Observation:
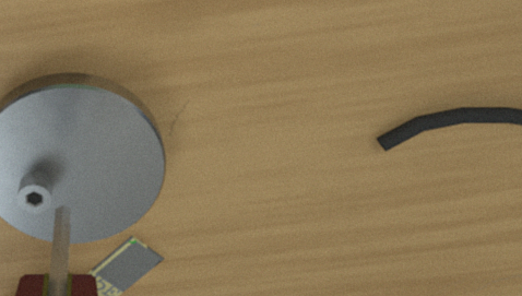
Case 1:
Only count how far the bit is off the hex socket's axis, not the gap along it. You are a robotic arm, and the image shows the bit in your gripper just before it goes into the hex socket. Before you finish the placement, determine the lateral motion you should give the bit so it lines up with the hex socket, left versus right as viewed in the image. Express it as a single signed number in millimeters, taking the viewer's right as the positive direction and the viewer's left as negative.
-9 mm
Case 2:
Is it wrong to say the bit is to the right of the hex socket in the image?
No
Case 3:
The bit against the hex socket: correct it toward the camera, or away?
away
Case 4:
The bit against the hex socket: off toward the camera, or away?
toward the camera
